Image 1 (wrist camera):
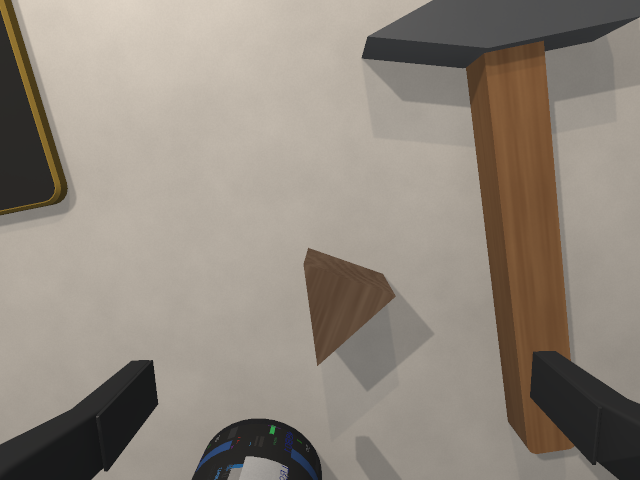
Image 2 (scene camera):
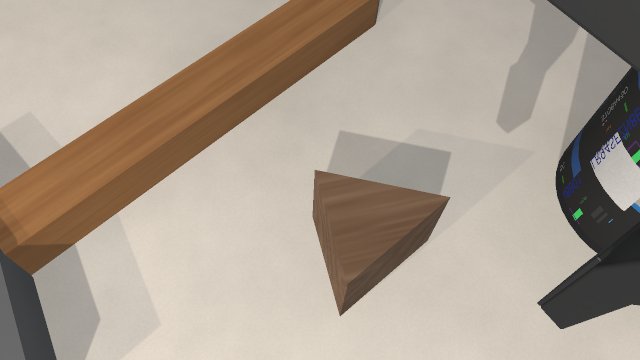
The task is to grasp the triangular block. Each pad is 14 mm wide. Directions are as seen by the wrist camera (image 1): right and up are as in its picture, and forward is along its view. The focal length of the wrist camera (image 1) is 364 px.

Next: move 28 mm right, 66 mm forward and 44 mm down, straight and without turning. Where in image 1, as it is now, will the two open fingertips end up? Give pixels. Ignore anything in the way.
[280, 421] and [508, 417]

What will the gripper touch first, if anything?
Nothing

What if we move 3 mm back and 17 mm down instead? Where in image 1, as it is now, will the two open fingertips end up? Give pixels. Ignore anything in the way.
[151, 450] and [537, 444]

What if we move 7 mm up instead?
[156, 358] and [531, 349]

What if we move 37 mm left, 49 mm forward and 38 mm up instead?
[119, 245] and [370, 237]

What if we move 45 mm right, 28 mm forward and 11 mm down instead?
[316, 382] and [613, 376]
